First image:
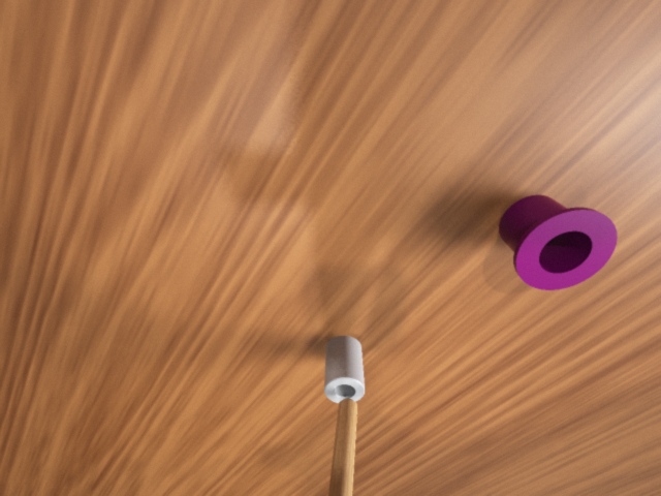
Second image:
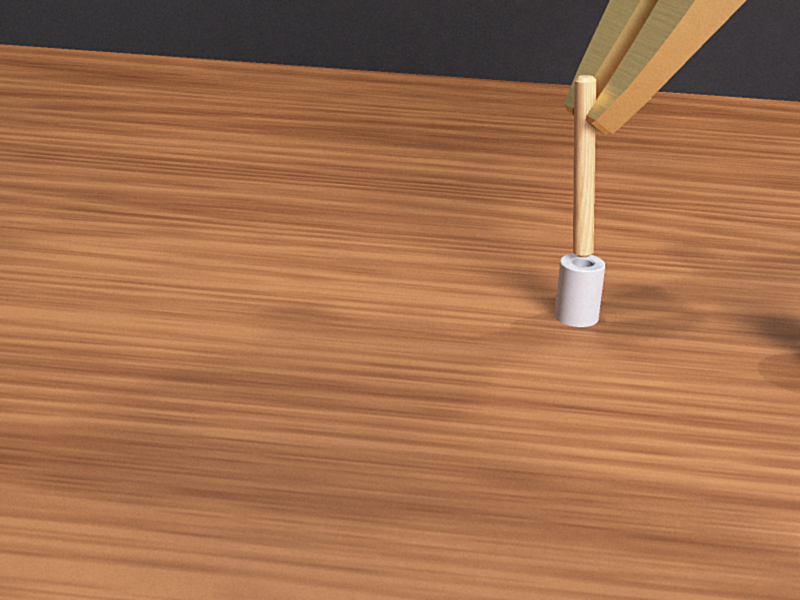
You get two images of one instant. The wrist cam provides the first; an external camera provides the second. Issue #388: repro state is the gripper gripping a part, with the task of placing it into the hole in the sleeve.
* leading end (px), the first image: [348, 401]
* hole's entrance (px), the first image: [344, 391]
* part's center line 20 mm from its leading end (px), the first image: [343, 452]
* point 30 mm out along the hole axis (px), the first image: [345, 468]
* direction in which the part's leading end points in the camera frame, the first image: [0.13, -0.53, 0.84]
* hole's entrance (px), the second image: [582, 261]
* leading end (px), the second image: [583, 255]
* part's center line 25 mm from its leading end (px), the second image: [583, 193]
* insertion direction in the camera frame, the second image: [-0.04, 0.90, 0.43]
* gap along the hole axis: 4 mm
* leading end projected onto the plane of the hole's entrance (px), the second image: [582, 264]
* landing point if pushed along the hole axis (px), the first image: [348, 394]
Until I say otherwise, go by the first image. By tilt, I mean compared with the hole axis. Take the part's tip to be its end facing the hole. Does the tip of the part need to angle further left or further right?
Further left
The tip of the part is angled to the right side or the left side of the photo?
It is angled to the right side.
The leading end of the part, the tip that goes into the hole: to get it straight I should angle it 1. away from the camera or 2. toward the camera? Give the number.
1
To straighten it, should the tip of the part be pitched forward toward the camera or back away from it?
The tip should be pitched back away from the camera.
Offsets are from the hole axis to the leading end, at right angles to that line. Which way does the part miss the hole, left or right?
right
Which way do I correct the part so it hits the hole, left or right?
left
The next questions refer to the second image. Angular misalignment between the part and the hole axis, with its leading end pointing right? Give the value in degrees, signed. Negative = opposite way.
6
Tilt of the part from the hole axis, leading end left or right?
right
